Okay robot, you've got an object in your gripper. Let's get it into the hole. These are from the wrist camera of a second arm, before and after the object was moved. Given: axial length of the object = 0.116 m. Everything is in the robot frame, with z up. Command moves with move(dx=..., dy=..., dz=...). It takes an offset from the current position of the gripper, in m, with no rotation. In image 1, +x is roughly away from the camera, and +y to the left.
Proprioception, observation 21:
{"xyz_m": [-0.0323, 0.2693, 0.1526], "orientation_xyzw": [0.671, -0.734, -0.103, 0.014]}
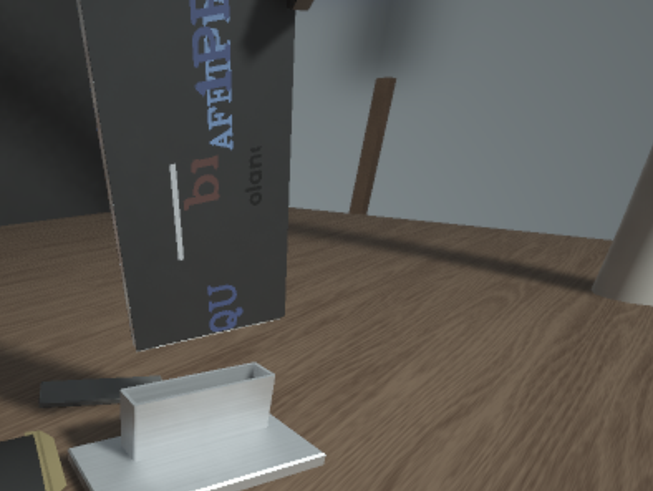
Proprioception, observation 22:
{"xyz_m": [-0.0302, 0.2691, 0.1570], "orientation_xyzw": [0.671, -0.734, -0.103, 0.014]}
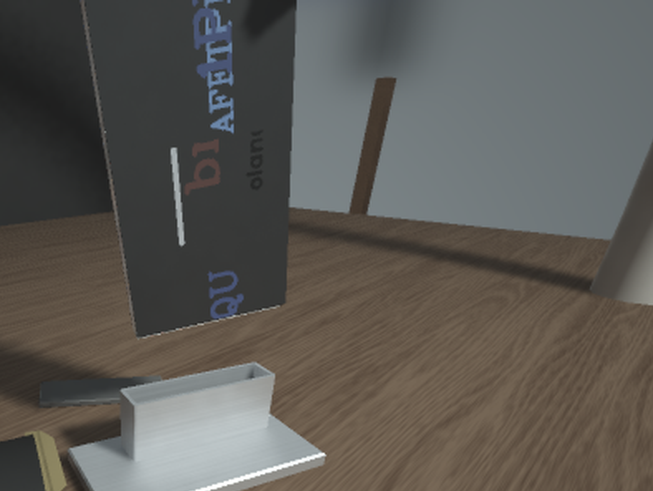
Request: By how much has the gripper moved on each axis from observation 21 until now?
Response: [0.0021, -0.0002, 0.0044]
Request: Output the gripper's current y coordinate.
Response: 0.2691
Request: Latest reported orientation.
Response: [0.671, -0.734, -0.103, 0.014]
